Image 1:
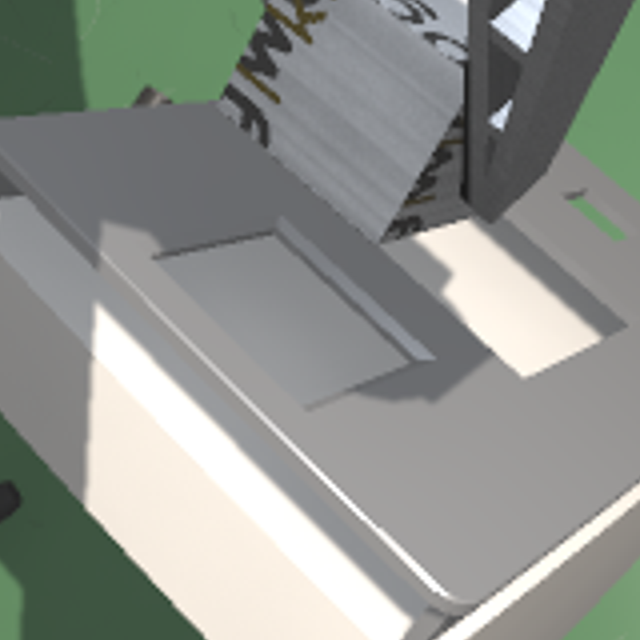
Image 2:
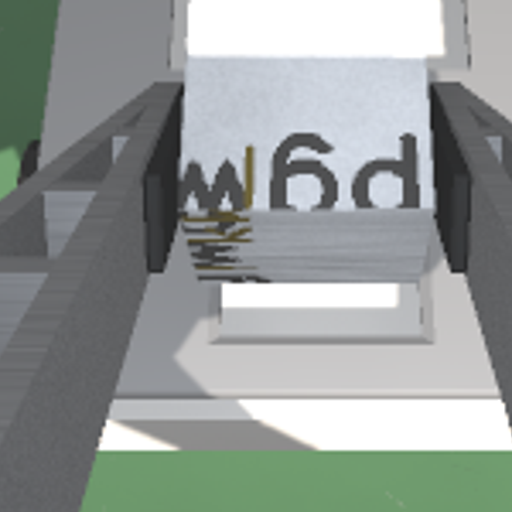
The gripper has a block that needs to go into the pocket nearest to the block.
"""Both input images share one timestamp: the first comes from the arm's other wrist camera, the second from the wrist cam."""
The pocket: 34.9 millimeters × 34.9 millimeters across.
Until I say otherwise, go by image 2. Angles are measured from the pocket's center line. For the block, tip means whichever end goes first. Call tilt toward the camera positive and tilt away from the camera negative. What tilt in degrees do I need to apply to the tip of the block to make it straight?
+2°
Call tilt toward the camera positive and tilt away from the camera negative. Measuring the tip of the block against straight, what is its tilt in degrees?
-2°
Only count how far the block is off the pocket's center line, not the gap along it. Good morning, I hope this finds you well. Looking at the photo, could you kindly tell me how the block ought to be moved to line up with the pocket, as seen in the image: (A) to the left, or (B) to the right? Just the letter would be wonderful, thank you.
B
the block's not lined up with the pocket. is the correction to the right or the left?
to the right
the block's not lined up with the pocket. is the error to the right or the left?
to the left
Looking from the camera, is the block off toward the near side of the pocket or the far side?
Near side
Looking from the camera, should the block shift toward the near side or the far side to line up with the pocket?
Far side
